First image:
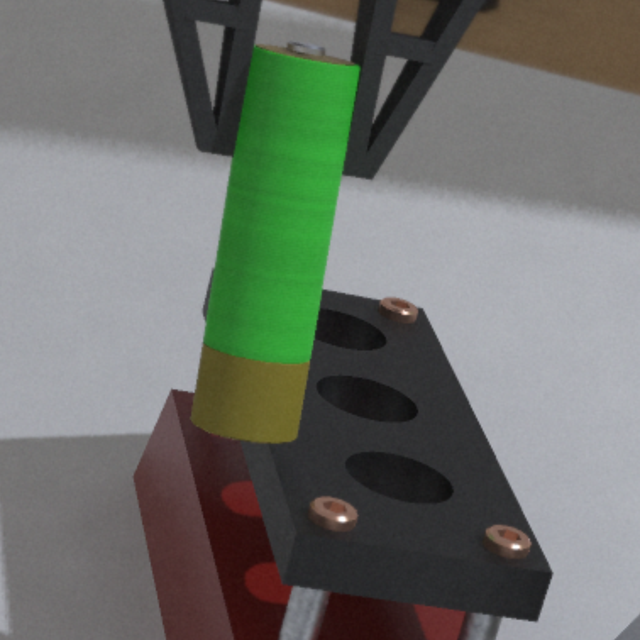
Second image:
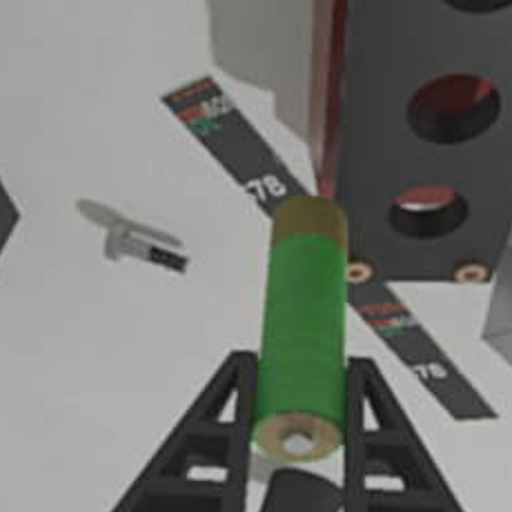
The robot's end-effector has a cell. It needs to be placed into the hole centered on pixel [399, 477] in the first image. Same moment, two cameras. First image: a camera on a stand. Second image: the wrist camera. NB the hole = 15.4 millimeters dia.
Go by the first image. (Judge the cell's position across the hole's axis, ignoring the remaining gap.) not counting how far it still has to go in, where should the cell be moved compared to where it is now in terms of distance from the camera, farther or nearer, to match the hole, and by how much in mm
farther, 5.8 mm
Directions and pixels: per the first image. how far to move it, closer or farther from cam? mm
farther, 5.8 mm
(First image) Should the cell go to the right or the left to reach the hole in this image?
The right
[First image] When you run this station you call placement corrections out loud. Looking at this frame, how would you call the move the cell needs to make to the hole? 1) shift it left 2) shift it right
2
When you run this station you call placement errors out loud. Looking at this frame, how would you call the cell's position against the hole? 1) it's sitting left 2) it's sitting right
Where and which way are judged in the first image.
1
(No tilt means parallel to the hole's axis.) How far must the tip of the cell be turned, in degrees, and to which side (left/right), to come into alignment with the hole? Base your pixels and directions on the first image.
5 degrees, left
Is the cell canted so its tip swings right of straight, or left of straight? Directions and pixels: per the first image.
Right
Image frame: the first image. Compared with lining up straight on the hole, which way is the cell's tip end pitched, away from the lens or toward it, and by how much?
Toward the lens, 10°
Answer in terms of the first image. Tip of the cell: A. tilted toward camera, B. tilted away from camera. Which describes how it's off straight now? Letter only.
A
